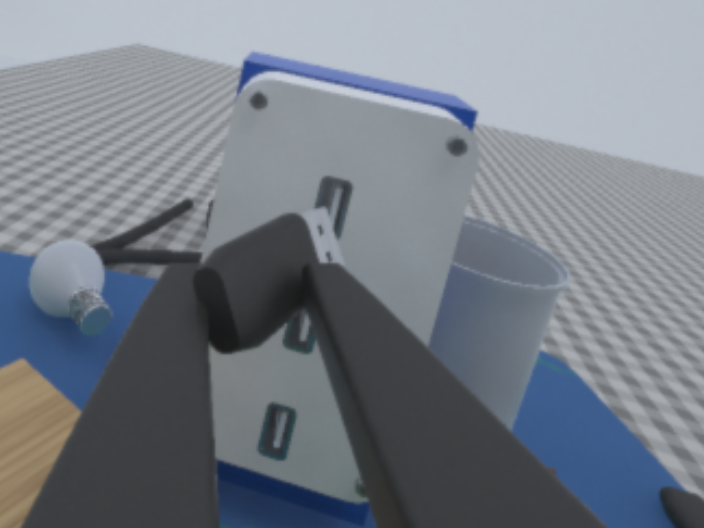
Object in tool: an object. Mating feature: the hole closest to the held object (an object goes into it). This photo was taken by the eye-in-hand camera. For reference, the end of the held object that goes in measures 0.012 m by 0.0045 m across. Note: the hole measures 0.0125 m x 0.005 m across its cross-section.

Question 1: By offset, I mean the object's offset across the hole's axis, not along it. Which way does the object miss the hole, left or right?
left
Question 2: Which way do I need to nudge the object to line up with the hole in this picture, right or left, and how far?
Right, 2 mm
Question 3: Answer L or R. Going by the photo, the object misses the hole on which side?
L
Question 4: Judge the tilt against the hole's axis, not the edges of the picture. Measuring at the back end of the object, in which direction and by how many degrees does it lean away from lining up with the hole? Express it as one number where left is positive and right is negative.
+24°
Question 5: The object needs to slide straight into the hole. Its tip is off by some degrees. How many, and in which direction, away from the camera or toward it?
8 degrees, away from the camera.
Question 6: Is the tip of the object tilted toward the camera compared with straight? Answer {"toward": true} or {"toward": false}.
{"toward": false}
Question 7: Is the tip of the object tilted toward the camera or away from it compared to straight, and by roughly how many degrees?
Away from the camera, 8°
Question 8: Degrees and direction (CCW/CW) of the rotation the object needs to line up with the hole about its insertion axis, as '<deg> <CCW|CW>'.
33 CW
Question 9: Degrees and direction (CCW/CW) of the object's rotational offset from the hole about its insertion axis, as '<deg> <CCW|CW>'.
33 CCW
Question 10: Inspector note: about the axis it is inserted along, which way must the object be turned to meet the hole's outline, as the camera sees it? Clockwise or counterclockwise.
clockwise
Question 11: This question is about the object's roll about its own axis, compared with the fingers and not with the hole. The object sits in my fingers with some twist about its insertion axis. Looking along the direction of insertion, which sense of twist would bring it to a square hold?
Clockwise
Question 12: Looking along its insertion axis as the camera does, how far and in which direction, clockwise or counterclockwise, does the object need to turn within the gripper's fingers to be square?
It needs to turn 20° clockwise in the fingers.
